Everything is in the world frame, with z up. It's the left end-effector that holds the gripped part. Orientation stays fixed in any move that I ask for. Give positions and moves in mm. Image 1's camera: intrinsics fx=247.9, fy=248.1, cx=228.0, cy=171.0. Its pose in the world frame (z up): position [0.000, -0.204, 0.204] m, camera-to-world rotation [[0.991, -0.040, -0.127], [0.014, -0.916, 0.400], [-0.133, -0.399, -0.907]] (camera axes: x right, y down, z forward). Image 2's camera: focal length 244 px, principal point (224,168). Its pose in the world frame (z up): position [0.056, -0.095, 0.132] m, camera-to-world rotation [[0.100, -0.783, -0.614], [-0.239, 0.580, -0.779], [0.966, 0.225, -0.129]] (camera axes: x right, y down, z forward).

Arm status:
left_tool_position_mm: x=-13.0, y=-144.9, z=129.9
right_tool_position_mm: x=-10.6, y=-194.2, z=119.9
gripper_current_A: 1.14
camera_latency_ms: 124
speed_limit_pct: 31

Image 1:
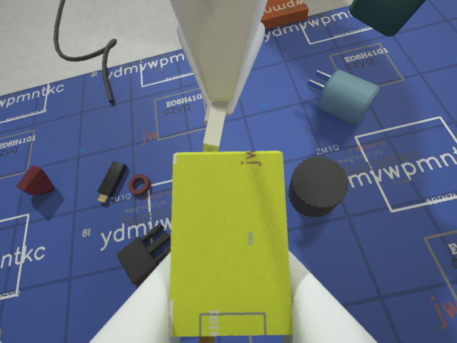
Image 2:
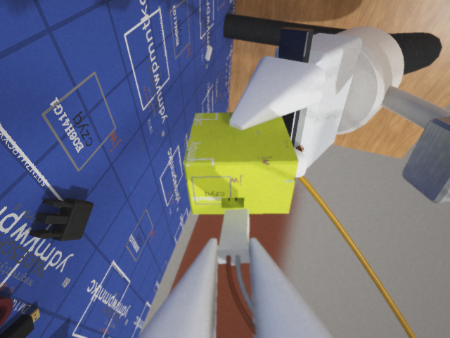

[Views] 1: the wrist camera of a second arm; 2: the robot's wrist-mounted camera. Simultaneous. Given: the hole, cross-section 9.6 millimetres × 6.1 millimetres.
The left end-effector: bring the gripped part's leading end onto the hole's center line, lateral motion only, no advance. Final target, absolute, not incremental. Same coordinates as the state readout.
x=-13.5, y=-144.5, z=128.2
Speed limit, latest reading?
31%
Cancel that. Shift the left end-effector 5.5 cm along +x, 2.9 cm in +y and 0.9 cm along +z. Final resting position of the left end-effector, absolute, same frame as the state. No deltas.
x=42.0, y=-115.9, z=138.9
